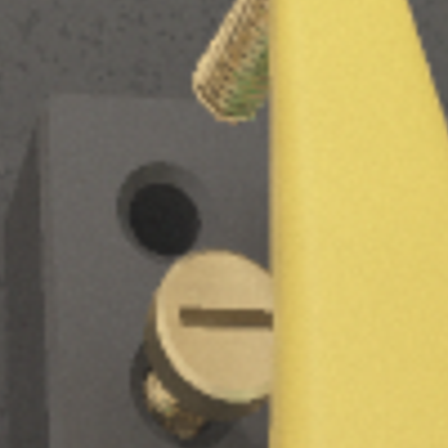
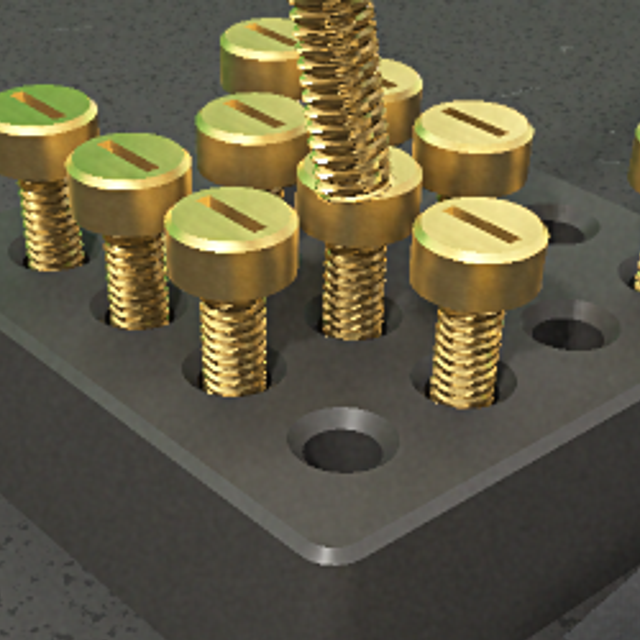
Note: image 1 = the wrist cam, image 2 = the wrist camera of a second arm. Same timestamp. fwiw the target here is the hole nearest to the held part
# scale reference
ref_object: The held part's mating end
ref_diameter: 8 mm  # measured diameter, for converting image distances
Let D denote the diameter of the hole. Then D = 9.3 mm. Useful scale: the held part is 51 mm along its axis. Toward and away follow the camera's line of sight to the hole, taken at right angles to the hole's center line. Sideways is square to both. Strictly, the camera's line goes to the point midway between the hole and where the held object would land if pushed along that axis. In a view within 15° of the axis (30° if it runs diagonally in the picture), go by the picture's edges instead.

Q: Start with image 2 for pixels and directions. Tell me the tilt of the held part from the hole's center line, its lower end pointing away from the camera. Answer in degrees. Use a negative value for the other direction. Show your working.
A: Lower end at [354, 188]
10 mm back along its center line: [341, 88]
If it were straight, that would be at [359, 88]
The difference has a component of 1.0 px further from the camera
At about 4.12 px/mm, that's 1.0 / 4.12 = 0.2 mm
Its upper end leans asin(0.2 / 10) = 1° that way, so its lower end points nearer to the camera
So: -1

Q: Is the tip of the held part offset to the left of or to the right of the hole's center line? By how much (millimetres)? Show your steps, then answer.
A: Lower end at [354, 188], hole at [343, 439]
Gap along the axis ≈ 30.4 mm
Pushed straight in, it lands at [343, 440]
Its miss has a component of 0.1 px to the left
Scale that way ≈ 8.71 px/mm
Offset = 0.1 / 8.71 = 0.0 mm
So: 0.0 mm

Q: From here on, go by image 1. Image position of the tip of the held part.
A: [225, 92]

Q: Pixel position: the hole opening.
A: [167, 212]

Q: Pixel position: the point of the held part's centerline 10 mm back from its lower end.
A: [258, 38]

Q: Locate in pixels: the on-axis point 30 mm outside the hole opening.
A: [225, 95]

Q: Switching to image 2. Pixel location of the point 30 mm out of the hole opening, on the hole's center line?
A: [354, 191]

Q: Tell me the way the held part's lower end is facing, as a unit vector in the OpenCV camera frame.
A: [0.16, 0.75, 0.65]

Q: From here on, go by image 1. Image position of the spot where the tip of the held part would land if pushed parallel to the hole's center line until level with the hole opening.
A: [166, 211]
